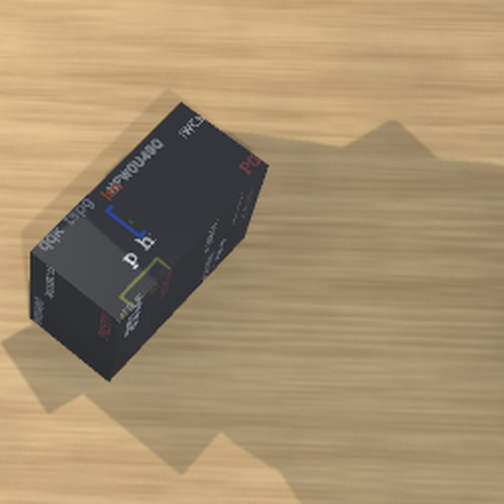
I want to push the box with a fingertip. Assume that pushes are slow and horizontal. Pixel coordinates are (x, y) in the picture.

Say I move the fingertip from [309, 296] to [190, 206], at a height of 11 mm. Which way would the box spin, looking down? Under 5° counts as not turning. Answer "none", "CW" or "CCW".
CCW
